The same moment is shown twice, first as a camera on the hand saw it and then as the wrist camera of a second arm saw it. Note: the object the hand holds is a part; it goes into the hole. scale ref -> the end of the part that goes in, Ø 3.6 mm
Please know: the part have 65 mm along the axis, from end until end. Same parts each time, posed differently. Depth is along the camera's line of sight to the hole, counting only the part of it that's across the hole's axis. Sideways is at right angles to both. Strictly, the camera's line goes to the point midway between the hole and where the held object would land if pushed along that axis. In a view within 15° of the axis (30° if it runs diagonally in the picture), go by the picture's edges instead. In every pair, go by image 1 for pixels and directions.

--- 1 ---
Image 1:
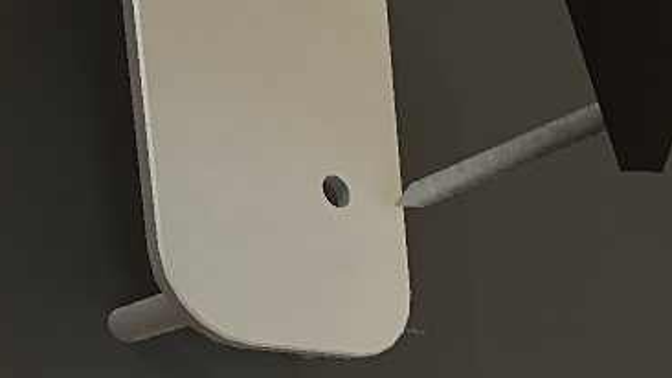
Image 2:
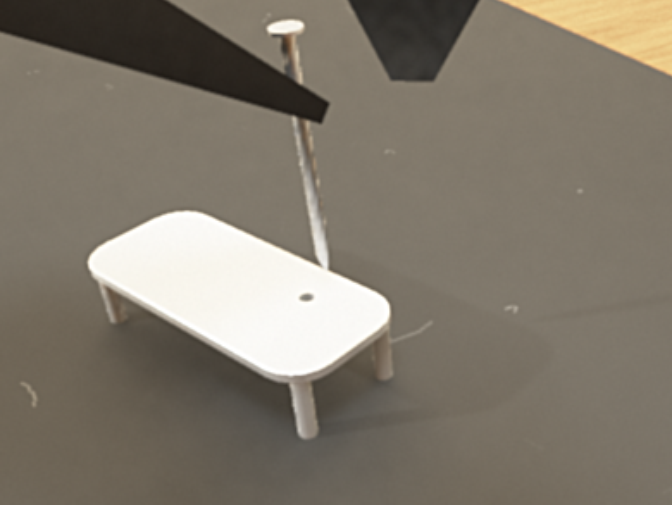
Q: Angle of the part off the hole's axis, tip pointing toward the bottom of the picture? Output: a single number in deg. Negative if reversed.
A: 2

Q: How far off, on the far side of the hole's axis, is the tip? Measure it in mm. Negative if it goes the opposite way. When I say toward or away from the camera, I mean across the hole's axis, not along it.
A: 5

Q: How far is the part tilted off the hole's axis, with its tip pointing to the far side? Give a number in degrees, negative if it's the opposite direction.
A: 1

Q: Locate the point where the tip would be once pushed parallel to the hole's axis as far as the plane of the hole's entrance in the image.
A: [373, 212]

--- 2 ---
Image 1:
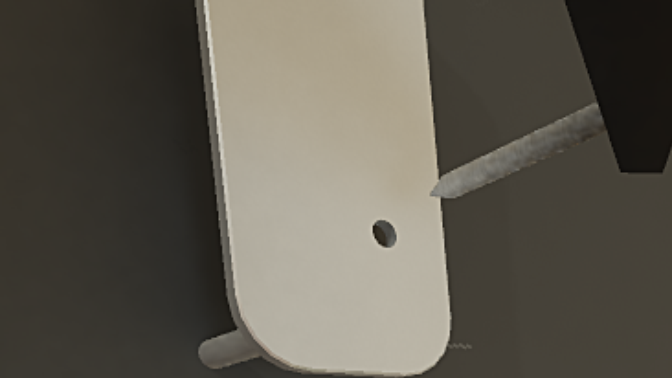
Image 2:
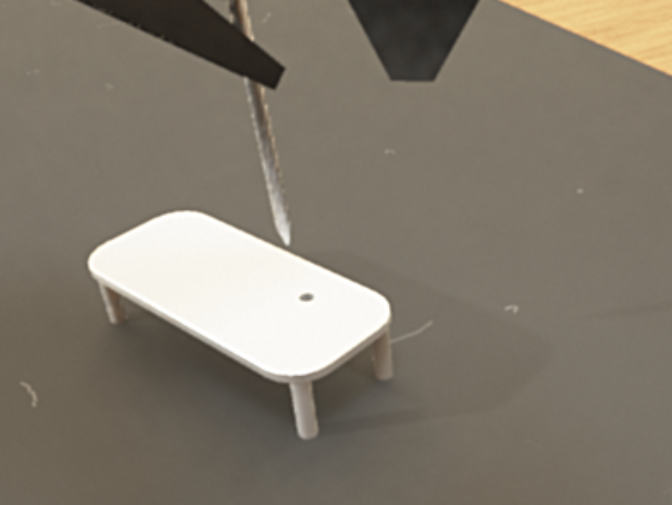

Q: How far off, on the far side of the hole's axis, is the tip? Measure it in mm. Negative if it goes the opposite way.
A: -1

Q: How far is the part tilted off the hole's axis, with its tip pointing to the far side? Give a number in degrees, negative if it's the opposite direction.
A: 5

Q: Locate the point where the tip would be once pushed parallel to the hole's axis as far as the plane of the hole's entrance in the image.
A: [372, 220]
